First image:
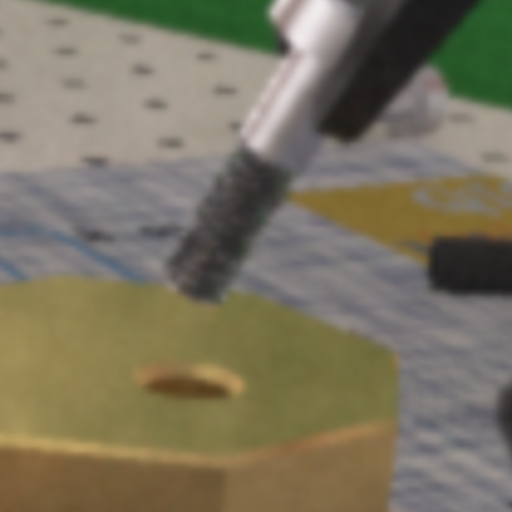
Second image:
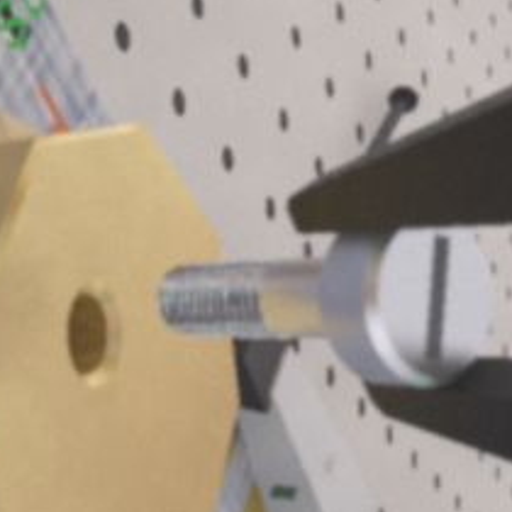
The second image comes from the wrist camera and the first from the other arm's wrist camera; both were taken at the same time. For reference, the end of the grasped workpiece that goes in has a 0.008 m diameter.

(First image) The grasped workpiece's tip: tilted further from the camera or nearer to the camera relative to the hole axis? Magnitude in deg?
further, 6°
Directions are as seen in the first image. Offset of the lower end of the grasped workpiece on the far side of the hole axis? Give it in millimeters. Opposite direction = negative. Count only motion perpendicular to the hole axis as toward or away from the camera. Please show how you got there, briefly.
The first image: tip at (189, 286), hole at (188, 380)
The second image: tip at (183, 299), hole at (95, 333)
Let g be the gap along the axis, d the offset away from the first image's camera, and s the offset to the right in the first image
s ≈ -0.7 mm
In the first image it looks 9.8 mm out along the axis: 0.95 g + 0.32 d = 9.8
In the second image it looks -3.7 mm across the axis (down is positive): 0.96 d + 0.27 s = -3.7
Solving: g = 11.5 mm, d = -3.7 mm
Answer: -3.7
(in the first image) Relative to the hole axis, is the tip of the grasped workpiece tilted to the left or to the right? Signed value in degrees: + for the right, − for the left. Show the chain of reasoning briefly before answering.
Tip at (189, 286)
30 mm back along its center line: (339, 46)
If it were straight, that would be at (214, 1)
The difference has a component of 128.4 px to the right
At about 9.99 px/mm, that's 128.4 / 9.99 = 12.9 mm
Its rear end leans asin(12.9 / 30) = 25° that way, so its tip points to the left
Answer: -25
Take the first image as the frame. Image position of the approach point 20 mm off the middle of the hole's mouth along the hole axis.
(203, 201)
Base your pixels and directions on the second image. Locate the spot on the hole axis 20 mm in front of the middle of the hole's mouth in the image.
(256, 332)
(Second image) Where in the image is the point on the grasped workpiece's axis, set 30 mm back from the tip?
(387, 296)
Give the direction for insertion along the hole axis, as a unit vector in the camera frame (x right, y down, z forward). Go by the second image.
[-0.83, 0.05, 0.56]
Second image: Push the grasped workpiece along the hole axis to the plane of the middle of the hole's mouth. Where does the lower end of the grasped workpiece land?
(93, 301)
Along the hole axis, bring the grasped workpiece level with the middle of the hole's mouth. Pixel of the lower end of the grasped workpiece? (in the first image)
(180, 390)
